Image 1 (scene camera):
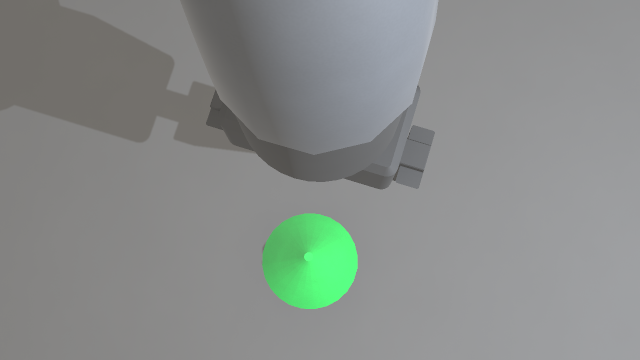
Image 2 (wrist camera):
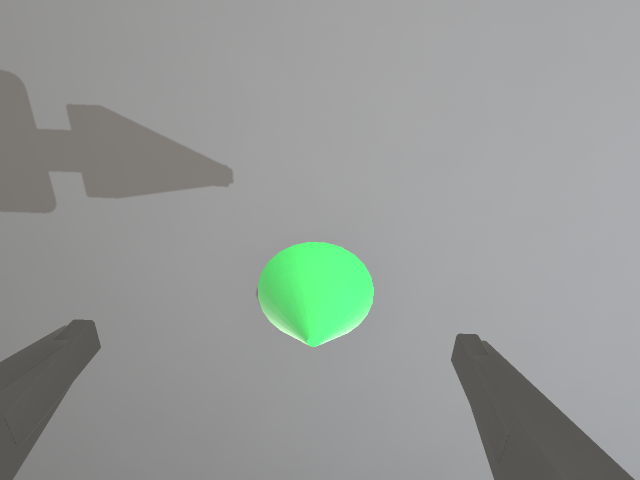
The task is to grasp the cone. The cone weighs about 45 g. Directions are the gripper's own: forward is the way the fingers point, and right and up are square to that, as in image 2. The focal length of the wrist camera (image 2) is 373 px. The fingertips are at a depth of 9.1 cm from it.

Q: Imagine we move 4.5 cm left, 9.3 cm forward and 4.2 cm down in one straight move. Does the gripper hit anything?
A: Yes

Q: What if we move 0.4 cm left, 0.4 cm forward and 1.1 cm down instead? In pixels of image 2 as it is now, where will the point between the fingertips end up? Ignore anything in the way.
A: (263, 362)
